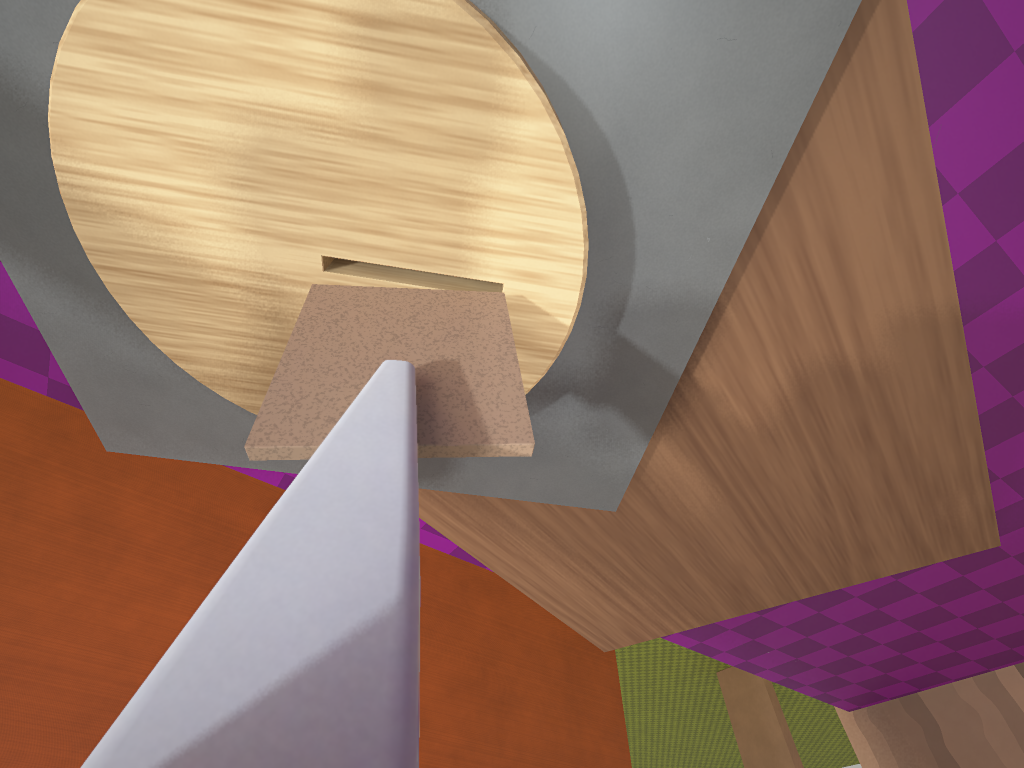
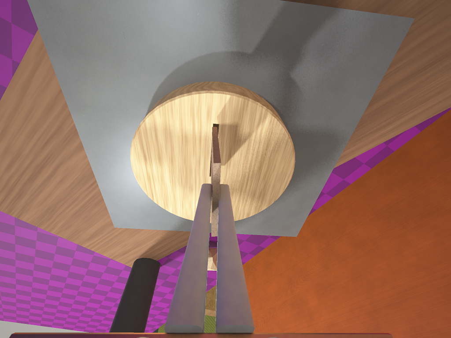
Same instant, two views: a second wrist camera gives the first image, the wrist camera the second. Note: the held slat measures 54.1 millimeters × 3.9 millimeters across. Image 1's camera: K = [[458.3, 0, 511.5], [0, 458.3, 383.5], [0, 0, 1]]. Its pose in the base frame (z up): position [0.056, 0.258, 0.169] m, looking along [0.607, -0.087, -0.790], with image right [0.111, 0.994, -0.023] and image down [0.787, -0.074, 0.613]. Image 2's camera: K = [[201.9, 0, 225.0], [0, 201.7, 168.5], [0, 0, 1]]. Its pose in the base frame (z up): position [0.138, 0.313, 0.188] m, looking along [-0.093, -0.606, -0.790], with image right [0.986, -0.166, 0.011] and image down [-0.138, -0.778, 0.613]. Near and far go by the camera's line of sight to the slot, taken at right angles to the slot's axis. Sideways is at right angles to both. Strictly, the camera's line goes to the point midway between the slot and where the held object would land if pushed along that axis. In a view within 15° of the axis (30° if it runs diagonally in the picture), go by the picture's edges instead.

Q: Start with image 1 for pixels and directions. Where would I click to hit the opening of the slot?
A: (414, 278)

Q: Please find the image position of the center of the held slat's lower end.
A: (411, 294)

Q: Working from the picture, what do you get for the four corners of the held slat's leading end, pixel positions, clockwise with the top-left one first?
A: (312, 283), (504, 292), (503, 303), (314, 295)

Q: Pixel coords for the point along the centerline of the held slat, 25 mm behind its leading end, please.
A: (407, 345)

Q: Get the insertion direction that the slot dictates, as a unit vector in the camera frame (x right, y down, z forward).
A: [0.02, -0.61, 0.79]

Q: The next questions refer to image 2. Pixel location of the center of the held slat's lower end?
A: (213, 158)

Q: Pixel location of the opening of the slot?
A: (214, 152)

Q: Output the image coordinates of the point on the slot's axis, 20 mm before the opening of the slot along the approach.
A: (213, 166)

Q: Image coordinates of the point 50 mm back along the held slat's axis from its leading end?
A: (215, 193)

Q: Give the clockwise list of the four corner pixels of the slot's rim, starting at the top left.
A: (213, 123), (219, 124), (214, 176), (209, 176)

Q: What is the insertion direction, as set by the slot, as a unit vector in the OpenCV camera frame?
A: [-0.01, -0.61, 0.79]

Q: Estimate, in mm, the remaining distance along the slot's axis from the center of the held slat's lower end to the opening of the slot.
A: 10.4 mm

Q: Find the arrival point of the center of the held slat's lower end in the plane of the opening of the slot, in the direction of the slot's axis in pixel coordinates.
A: (214, 151)

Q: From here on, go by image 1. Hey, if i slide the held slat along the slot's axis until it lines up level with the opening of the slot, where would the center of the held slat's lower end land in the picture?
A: (418, 278)

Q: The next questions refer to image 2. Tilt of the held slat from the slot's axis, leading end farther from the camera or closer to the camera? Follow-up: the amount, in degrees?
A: farther, 8 degrees

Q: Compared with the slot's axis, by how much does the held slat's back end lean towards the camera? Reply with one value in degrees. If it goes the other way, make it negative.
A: 8

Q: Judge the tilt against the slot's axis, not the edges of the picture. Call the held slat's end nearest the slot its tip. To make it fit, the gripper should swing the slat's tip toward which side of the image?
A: Right

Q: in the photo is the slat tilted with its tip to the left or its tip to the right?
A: left

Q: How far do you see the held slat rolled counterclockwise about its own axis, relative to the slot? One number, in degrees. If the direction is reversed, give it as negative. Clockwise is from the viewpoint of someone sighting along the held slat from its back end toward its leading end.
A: 2

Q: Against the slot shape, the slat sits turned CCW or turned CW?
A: CCW

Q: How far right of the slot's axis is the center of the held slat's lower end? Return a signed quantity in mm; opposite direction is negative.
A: 0.0

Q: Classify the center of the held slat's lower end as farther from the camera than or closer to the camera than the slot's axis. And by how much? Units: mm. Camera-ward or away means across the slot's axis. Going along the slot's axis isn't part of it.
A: closer, 1.3 mm

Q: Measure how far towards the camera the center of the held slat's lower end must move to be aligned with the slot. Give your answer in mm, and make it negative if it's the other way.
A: -1.3
